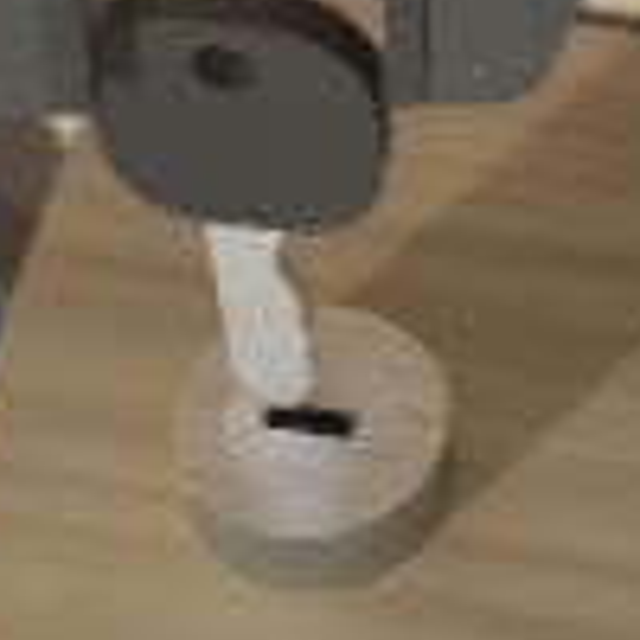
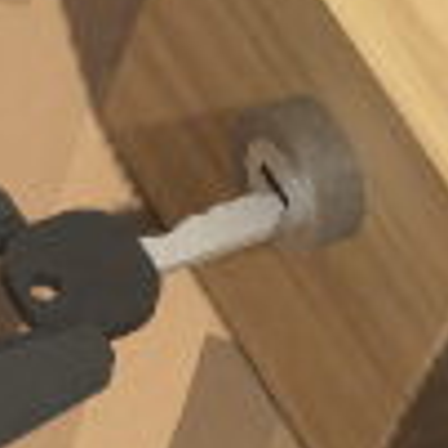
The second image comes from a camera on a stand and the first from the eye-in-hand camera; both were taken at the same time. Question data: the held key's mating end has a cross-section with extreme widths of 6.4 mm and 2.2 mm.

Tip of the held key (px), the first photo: [286, 393]
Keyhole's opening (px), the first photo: [309, 419]
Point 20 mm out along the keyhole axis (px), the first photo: [274, 235]
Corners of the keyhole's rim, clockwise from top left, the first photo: [269, 398], [359, 413], [350, 441], [260, 425]
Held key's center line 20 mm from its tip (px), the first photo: [256, 208]
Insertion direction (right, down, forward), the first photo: [0.11, 0.40, 0.91]
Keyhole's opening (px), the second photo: [274, 185]
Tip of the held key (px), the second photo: [278, 206]
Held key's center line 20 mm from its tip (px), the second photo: [142, 255]
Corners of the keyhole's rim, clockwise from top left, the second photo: [263, 159], [289, 200], [285, 210], [258, 169]
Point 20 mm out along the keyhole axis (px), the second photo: [140, 237]
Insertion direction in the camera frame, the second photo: [0.92, -0.34, 0.20]
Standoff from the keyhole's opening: 0.000 m
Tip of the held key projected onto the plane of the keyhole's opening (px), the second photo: [279, 205]
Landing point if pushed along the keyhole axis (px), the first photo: [286, 395]
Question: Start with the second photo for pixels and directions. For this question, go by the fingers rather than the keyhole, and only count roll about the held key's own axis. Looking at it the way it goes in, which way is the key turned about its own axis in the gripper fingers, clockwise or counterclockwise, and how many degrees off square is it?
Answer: 13° clockwise
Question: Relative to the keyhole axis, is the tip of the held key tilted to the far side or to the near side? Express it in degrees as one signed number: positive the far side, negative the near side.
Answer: -1
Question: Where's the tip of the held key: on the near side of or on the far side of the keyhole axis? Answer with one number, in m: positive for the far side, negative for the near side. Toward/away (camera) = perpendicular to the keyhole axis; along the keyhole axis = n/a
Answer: 0.001
